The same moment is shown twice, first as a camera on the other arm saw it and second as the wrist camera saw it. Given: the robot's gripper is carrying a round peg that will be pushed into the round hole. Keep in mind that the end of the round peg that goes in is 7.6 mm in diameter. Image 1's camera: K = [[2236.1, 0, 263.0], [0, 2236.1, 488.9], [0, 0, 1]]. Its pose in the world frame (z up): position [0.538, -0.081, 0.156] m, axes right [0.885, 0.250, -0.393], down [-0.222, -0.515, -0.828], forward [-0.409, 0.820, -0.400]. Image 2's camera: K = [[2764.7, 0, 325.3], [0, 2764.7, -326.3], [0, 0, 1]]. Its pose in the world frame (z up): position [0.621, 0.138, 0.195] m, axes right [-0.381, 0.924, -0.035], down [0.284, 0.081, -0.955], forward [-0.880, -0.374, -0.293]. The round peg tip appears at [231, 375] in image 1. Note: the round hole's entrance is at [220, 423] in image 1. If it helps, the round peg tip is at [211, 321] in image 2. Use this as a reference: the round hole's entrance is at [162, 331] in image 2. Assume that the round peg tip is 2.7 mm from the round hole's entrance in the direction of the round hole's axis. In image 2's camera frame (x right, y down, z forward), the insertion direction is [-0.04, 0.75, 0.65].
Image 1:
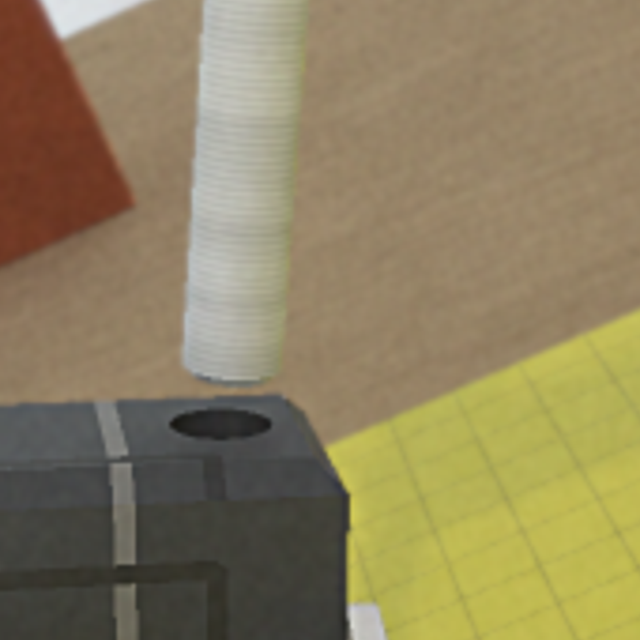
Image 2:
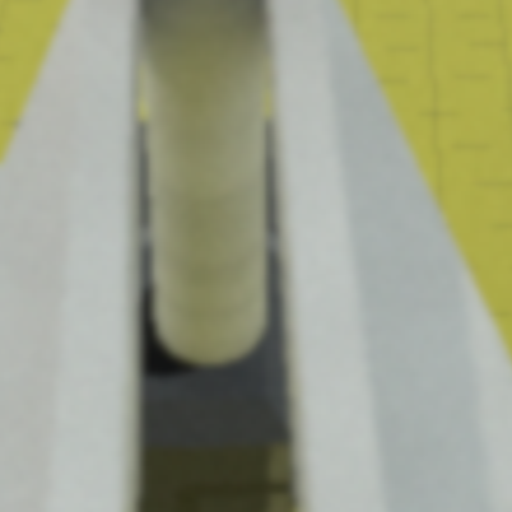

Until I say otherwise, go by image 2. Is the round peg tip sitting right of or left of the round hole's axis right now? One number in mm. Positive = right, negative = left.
+3
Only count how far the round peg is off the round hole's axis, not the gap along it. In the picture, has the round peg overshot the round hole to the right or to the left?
It has overshot to the right.
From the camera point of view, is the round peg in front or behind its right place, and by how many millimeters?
In front, 1 mm
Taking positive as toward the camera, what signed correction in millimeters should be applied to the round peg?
-1 mm
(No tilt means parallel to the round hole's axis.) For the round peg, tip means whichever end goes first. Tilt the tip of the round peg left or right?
Left
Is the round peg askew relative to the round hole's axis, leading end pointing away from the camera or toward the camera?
Away
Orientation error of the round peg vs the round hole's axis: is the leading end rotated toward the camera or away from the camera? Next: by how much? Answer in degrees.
Away, 3.7°
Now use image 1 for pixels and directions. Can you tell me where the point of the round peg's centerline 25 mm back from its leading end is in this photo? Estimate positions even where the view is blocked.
[253, 46]
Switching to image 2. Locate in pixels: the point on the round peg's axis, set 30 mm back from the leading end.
[203, 56]
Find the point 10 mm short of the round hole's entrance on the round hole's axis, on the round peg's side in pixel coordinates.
[161, 243]
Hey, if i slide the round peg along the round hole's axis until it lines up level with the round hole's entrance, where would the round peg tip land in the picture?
[210, 345]
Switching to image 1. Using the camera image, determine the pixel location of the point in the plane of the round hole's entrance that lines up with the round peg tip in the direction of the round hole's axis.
[231, 410]
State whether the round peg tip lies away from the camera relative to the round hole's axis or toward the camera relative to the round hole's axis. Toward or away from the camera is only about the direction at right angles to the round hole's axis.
Away
